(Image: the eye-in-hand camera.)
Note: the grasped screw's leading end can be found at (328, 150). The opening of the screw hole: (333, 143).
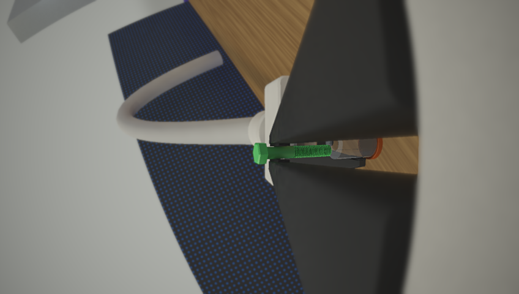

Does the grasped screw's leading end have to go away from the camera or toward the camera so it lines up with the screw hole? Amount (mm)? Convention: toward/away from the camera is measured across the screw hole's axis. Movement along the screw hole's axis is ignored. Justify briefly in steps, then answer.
Tip at (328, 150), screw hole at (333, 143)
Gap along the axis ≈ 11.5 mm
Pushed straight in, it lands at (346, 149)
Its miss has a component of 12.6 px toward the camera
Scale that way ≈ 1.01 px/mm
Offset = 12.6 / 1.01 = 12.5 mm
Answer: 12.5 mm away
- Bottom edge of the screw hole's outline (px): (334, 150)
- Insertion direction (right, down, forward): [0.95, -0.03, 0.30]
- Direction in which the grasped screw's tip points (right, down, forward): [0.95, -0.03, 0.30]
